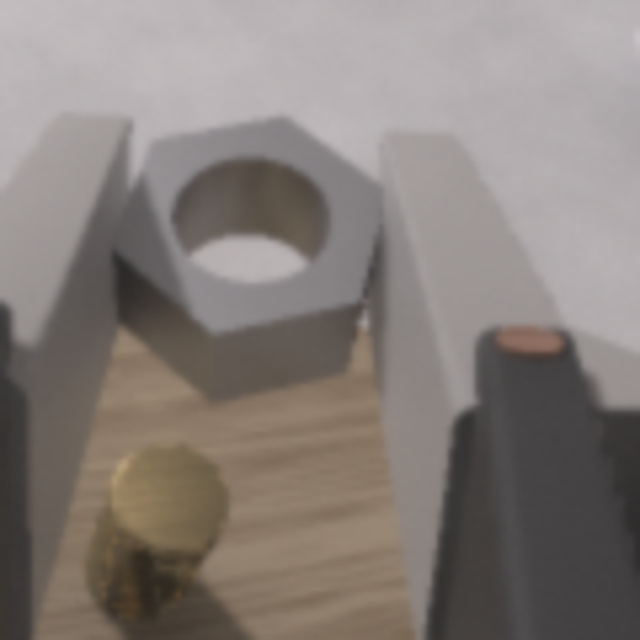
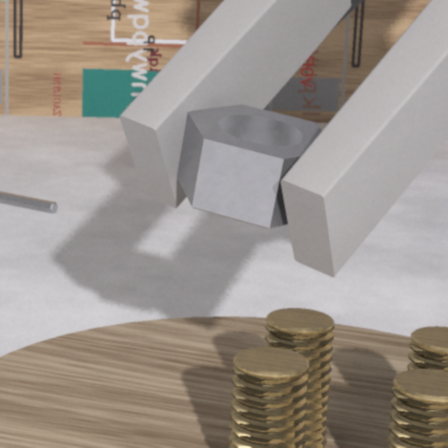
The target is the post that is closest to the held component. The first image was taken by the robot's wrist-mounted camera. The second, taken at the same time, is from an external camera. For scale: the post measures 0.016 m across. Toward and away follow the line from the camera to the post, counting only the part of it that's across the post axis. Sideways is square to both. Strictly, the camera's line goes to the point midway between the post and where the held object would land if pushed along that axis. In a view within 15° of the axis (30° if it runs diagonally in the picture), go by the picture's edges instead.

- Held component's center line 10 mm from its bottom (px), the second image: (258, 148)
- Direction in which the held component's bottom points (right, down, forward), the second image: [-0.15, 0.91, 0.39]
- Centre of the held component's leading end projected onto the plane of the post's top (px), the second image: (240, 370)
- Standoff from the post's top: 35.2 mm
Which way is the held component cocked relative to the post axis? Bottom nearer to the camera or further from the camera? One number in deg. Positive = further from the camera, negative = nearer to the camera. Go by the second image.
9
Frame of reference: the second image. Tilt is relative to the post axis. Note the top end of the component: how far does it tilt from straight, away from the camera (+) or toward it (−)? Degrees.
-9°
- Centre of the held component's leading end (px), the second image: (248, 197)
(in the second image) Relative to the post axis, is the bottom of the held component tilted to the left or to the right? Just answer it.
Left
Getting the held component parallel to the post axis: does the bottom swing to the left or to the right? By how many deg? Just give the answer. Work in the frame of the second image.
8° right
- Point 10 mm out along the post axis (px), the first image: (186, 464)
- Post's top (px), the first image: (171, 495)
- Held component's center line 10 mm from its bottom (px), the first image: (250, 238)
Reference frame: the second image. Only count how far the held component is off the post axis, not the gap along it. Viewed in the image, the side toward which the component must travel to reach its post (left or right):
Right
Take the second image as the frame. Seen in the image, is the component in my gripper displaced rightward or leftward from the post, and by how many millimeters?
Leftward, 6.1 mm
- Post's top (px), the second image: (271, 359)
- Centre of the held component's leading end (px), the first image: (247, 294)
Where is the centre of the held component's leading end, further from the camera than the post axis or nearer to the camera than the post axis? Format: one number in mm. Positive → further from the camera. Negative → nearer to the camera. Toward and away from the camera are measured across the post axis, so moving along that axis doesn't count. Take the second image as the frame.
-7.6
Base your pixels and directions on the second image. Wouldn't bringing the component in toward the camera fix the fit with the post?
No
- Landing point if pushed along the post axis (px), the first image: (187, 430)
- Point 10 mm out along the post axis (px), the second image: (273, 312)
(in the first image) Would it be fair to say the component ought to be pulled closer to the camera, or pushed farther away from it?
pulled
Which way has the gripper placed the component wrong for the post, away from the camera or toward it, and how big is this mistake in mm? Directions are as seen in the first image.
Away from the camera, 9.6 mm.
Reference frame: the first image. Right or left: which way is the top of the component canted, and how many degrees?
Left, 12 degrees
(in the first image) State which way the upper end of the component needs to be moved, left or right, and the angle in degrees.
Right, 12 degrees
